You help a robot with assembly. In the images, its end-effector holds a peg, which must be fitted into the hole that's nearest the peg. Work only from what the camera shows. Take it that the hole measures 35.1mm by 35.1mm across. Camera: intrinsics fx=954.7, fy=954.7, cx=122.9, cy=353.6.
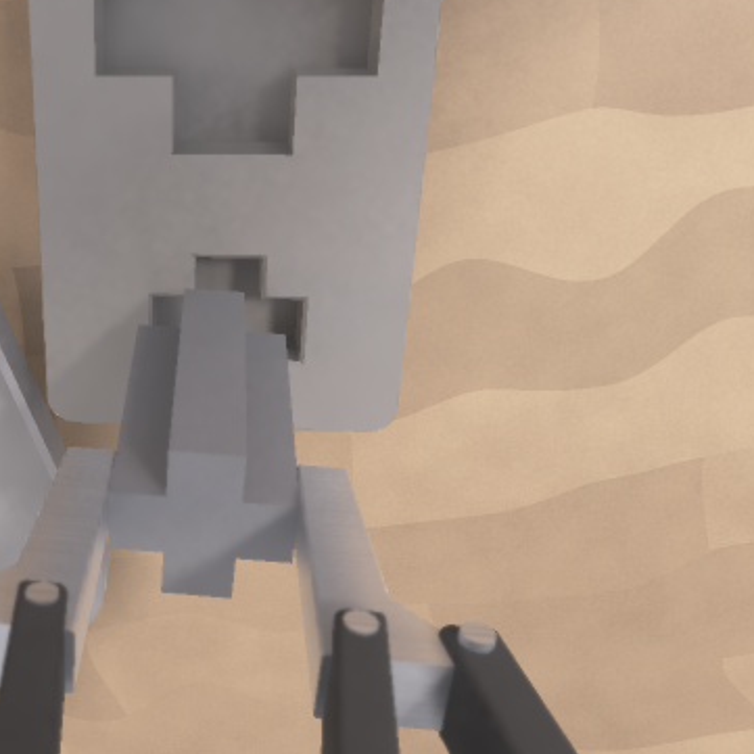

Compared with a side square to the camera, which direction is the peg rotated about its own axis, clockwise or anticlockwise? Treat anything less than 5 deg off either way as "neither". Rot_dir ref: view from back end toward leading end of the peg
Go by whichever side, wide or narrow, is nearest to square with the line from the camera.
neither
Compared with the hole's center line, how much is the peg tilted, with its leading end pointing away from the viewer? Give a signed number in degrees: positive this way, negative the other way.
-9
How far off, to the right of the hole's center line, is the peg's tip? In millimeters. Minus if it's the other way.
-4
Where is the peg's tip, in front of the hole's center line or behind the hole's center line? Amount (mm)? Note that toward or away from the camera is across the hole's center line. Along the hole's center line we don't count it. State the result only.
behind, 1 mm
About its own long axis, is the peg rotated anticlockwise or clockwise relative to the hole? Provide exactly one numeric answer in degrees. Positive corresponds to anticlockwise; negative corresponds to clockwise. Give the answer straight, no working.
-3
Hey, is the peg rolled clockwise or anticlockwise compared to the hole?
clockwise
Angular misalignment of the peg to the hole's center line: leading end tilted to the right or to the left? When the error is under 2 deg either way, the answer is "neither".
neither
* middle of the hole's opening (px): [226, 330]
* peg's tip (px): [209, 354]
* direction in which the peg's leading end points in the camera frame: [0.10, -0.52, 0.85]
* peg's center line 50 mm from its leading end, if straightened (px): [204, 463]
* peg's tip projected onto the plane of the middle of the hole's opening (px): [210, 332]
